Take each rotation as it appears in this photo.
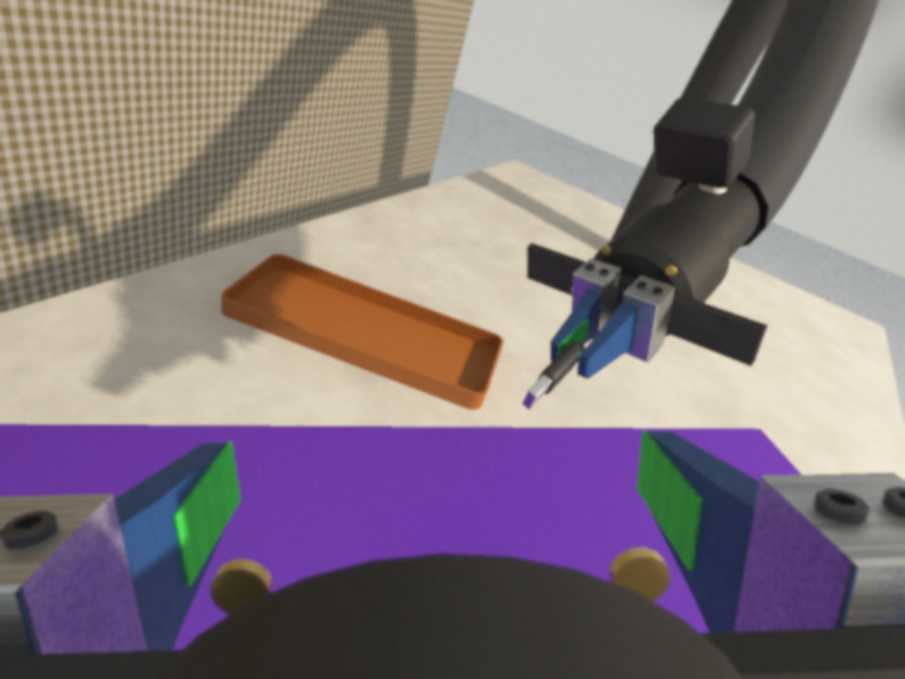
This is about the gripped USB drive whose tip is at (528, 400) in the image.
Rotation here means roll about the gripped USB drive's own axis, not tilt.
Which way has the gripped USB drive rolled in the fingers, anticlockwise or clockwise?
Clockwise
